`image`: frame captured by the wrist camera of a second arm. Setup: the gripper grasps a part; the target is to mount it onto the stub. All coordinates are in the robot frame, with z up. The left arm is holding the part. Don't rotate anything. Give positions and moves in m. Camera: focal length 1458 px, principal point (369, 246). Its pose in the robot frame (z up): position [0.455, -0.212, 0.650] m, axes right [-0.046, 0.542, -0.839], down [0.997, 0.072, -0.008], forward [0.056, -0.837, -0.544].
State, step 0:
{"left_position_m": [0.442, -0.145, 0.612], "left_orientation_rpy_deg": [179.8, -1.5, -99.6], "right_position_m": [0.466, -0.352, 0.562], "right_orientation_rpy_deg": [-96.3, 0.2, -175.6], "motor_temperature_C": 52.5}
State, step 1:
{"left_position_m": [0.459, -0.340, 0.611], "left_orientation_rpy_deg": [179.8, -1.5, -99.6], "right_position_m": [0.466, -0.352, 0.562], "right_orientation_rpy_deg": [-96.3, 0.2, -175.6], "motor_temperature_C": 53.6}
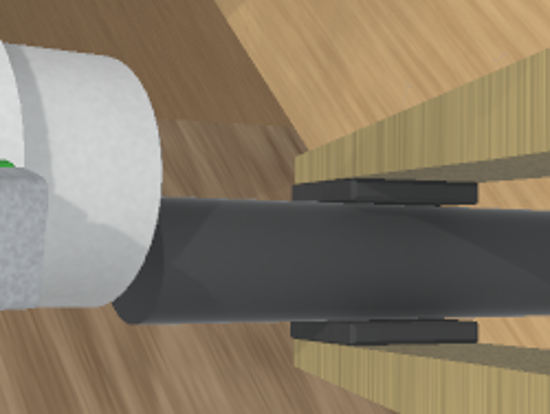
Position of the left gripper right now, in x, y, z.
[0.459, -0.340, 0.611]
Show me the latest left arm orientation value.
[179.8, -1.5, -99.6]
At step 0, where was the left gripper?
[0.442, -0.145, 0.612]
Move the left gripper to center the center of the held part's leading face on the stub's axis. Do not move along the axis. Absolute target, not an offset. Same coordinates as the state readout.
[0.466, -0.338, 0.611]
